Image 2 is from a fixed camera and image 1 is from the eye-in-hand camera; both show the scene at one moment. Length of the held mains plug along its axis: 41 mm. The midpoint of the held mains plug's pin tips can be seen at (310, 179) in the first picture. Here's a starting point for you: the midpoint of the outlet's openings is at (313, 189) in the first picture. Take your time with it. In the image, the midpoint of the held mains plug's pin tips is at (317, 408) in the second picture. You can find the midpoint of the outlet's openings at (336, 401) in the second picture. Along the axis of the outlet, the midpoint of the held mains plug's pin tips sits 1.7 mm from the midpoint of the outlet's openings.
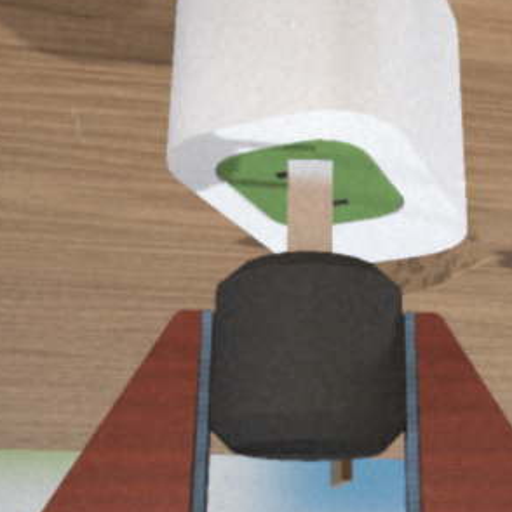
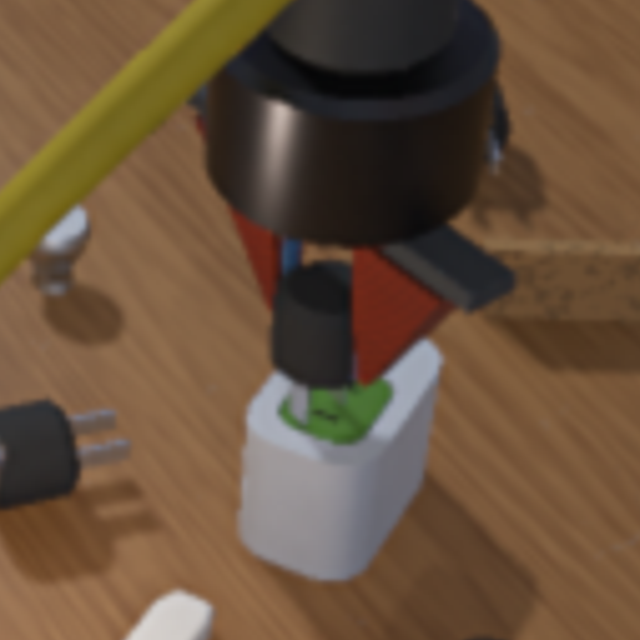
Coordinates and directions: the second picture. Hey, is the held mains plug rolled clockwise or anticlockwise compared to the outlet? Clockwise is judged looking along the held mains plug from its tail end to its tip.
clockwise
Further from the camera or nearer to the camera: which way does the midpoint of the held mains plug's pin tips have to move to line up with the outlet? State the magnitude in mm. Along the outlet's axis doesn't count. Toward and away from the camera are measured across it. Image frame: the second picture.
further, 5.3 mm
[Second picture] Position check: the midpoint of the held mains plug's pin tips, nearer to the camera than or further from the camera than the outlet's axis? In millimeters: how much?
nearer, 5.3 mm
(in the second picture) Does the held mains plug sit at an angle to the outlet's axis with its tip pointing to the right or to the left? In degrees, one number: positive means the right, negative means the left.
0
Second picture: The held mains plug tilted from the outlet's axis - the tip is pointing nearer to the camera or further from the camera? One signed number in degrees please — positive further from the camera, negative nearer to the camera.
0
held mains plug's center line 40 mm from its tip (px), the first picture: (307, 446)
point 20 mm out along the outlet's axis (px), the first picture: (312, 309)
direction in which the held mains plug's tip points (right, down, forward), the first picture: [0.00, -0.95, 0.31]
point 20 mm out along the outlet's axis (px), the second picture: (343, 342)
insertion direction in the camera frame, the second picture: [-0.01, 0.73, 0.69]
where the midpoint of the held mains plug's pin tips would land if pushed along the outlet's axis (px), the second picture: (317, 413)
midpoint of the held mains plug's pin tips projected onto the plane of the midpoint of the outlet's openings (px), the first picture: (310, 169)
